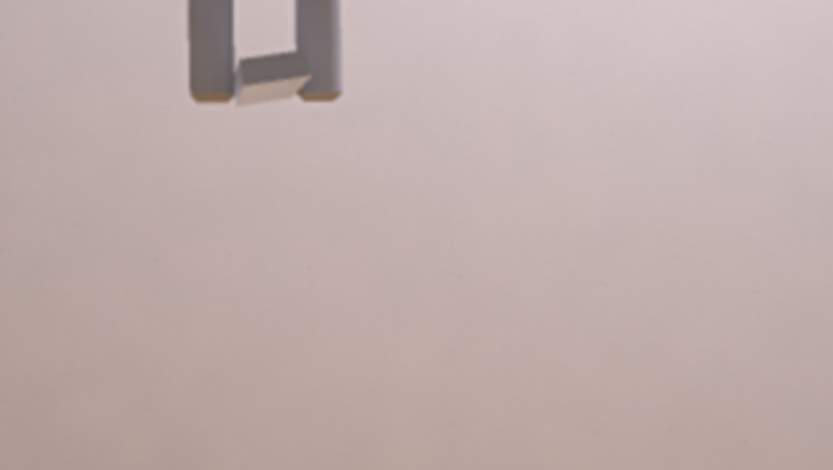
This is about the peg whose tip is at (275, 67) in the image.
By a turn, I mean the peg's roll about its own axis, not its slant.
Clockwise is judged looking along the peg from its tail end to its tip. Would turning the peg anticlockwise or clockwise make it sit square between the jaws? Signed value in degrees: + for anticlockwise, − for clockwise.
8
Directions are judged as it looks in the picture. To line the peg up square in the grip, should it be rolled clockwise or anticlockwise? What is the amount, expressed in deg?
8 deg clockwise
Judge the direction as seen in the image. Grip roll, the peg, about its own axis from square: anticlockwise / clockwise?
Anticlockwise
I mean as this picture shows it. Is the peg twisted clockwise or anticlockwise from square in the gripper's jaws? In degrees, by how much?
8 deg anticlockwise
